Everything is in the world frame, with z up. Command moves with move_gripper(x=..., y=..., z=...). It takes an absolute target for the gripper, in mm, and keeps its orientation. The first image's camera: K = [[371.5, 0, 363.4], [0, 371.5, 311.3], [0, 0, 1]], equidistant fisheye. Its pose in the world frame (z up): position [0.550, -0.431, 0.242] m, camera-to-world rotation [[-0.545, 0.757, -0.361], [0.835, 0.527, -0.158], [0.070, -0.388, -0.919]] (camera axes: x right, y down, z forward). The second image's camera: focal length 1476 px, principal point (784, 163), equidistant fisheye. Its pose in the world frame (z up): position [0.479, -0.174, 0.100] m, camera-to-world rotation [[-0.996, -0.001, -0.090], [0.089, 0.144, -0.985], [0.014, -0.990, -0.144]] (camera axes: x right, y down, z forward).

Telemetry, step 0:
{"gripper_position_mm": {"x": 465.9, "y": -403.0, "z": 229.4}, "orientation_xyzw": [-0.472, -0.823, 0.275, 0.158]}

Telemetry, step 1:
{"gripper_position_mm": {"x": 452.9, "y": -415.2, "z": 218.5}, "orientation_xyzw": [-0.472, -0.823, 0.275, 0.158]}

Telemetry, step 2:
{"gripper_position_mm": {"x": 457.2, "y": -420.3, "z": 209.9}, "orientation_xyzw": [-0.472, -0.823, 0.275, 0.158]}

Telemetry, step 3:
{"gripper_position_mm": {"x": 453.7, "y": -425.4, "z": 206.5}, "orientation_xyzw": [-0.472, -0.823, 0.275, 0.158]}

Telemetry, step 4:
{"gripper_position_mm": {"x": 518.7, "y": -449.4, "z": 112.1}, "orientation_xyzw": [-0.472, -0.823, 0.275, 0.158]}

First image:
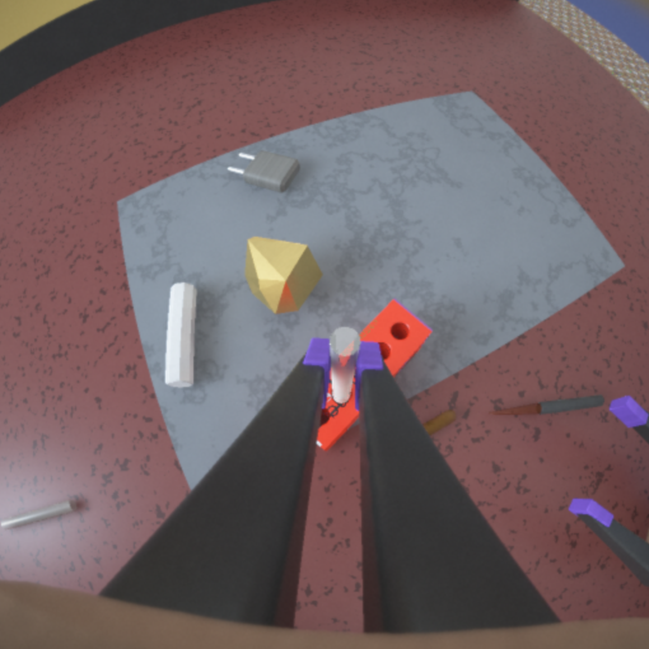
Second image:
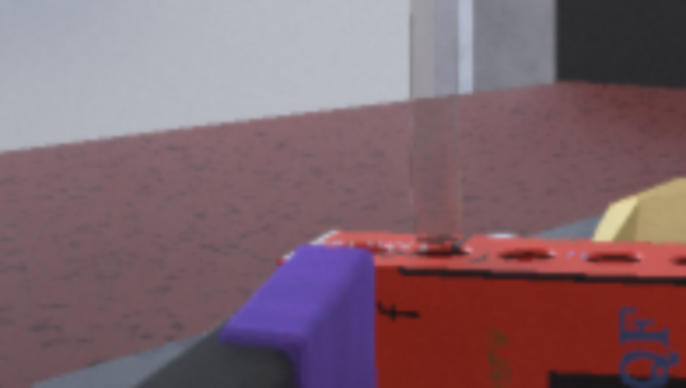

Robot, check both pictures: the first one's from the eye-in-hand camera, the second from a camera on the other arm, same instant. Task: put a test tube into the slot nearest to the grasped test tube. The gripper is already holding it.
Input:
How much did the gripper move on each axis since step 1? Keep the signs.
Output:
{"x": 65.8, "y": -34.2, "z": -106.4}
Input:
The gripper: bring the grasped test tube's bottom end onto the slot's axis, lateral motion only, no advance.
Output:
move_gripper(x=517.6, y=-450.2, z=112.1)
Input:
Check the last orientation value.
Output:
[-0.472, -0.823, 0.275, 0.158]
